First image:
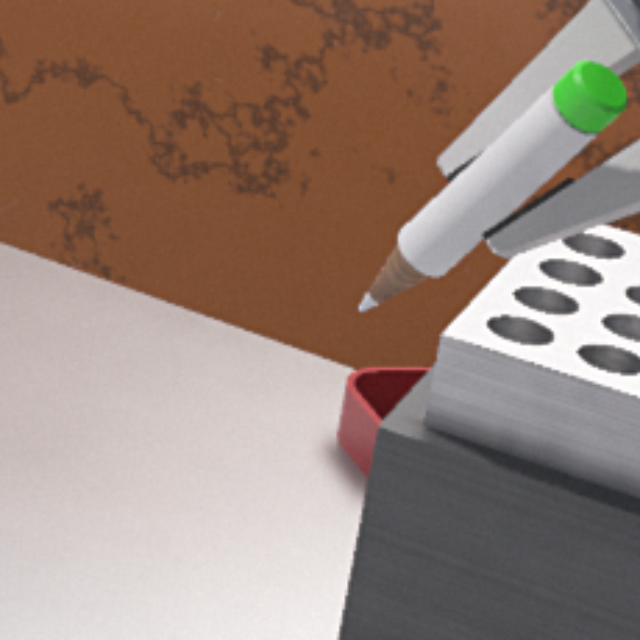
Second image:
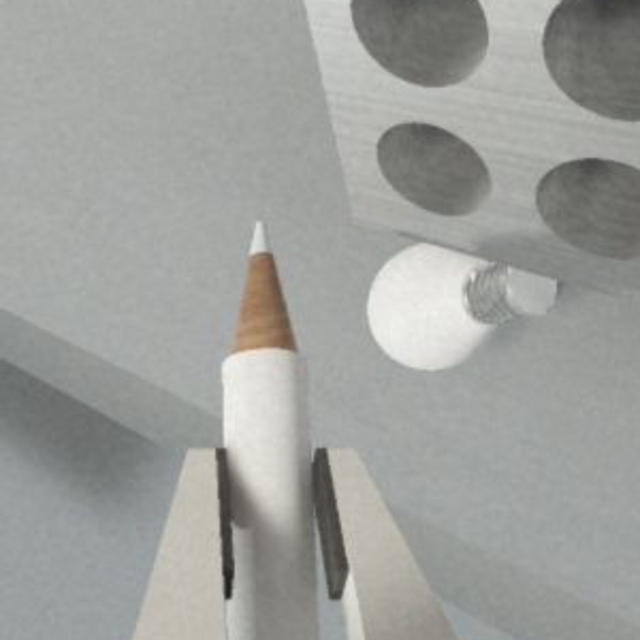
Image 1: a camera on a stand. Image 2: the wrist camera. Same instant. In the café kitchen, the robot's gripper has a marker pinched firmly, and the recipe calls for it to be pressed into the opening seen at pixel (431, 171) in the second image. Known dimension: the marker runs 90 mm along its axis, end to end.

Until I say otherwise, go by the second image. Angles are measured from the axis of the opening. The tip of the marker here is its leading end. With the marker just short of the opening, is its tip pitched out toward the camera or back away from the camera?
Back away from the camera

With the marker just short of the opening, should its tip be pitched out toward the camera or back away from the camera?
Out toward the camera

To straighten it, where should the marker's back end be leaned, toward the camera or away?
It should be leaned away from the camera.

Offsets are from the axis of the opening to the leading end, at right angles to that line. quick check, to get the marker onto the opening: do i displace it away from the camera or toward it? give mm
toward the camera, 34 mm

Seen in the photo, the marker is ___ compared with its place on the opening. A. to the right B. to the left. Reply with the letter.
B

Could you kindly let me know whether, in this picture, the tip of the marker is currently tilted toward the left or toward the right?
The tip is tilted toward the left.
